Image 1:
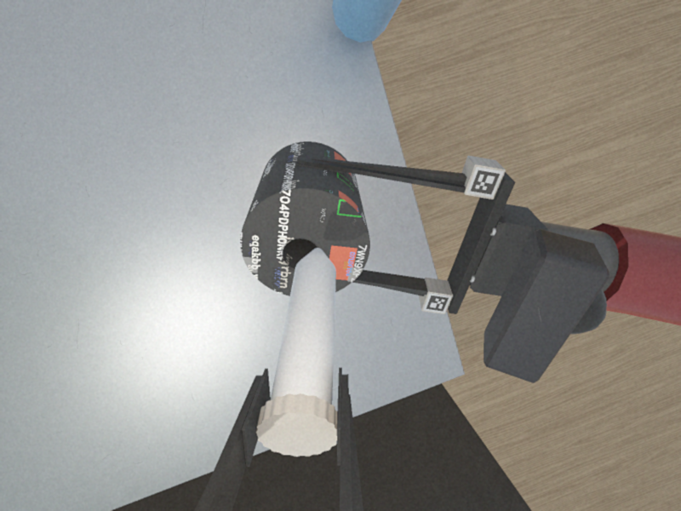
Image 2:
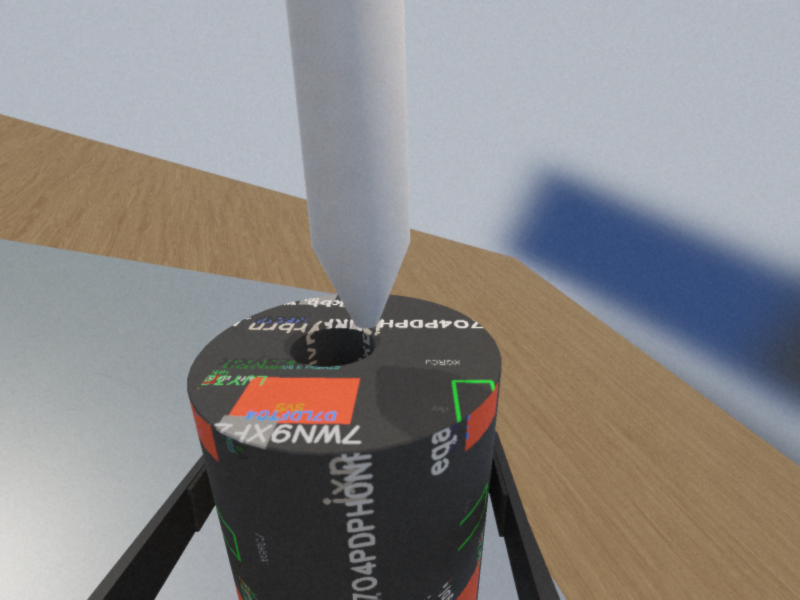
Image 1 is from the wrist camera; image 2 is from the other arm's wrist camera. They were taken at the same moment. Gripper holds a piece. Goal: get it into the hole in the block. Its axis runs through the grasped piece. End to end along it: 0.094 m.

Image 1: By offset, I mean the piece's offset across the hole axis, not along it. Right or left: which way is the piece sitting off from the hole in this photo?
right

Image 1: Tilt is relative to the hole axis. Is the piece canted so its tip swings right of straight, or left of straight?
Right

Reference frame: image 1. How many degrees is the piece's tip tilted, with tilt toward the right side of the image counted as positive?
3°

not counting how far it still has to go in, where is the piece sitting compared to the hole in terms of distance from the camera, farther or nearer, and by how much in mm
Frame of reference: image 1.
nearer, 8.7 mm
